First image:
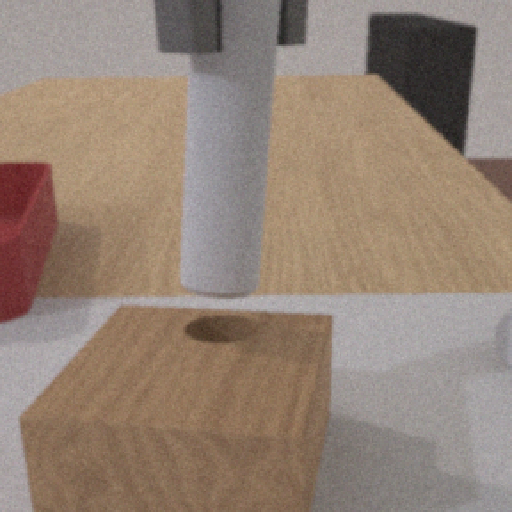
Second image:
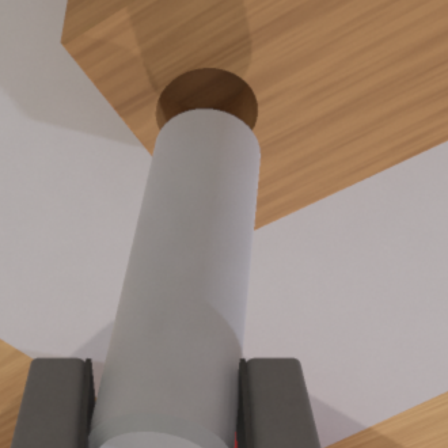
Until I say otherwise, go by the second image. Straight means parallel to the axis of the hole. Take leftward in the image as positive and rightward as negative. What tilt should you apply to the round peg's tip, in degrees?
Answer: 8°
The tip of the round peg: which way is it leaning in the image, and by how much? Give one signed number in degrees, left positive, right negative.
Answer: -8°
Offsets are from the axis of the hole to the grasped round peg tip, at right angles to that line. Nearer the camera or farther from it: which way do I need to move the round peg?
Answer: Nearer the camera.
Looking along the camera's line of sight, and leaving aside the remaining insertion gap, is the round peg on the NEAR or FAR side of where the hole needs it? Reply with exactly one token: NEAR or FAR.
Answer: FAR
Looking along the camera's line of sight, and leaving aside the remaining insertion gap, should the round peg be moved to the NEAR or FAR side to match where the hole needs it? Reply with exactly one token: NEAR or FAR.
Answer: NEAR
